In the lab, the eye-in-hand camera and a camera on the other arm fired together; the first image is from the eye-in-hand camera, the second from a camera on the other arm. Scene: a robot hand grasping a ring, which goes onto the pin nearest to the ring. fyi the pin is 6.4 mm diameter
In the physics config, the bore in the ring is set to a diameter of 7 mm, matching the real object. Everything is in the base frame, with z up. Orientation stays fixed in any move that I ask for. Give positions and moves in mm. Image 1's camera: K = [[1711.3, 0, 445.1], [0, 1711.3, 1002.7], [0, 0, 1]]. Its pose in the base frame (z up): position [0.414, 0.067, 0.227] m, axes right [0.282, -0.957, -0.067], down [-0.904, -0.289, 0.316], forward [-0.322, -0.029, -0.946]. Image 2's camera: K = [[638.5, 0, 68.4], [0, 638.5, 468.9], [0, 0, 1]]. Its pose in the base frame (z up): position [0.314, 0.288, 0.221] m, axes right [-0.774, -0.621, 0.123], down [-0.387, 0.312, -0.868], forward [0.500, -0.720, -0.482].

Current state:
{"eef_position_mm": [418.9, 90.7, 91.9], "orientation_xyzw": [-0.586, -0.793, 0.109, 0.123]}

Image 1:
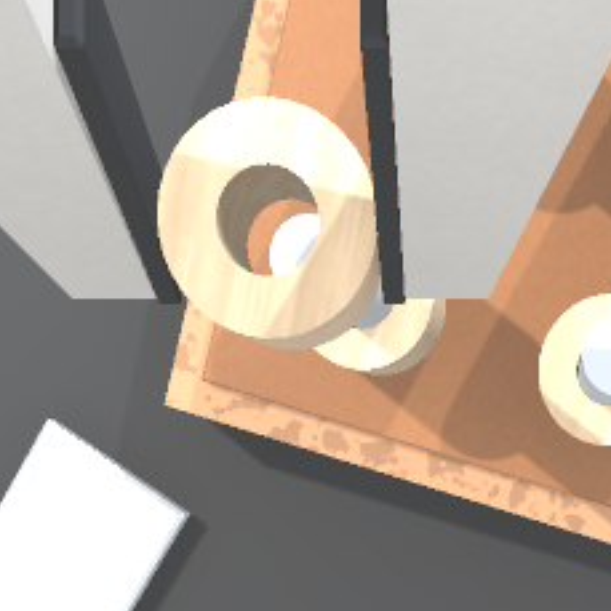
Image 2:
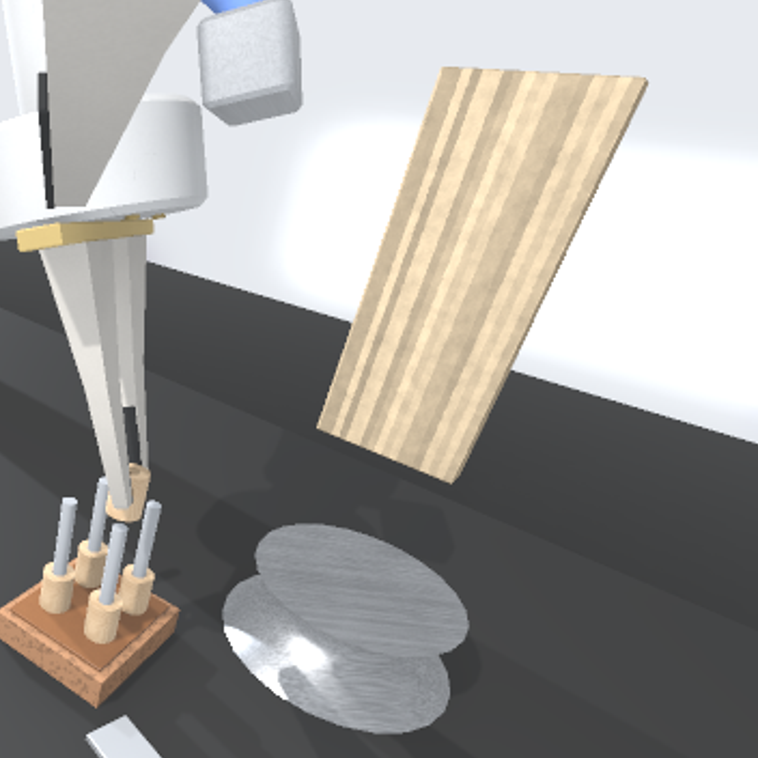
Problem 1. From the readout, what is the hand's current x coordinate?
418.9 mm
